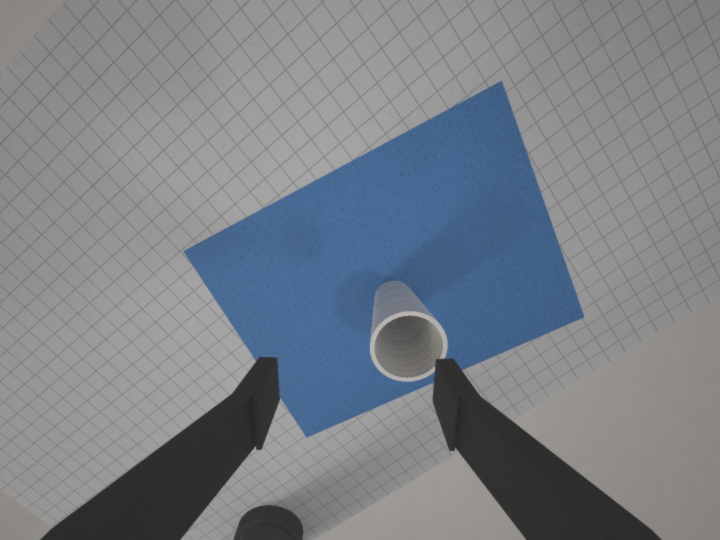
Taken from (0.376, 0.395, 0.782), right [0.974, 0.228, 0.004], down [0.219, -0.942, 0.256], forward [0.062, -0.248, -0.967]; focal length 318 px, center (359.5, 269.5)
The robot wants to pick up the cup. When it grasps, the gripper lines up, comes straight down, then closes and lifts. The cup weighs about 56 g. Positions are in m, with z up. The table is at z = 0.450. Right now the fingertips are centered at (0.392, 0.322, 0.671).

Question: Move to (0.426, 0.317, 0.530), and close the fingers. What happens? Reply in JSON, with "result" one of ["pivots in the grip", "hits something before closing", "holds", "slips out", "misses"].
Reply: {"result": "slips out"}
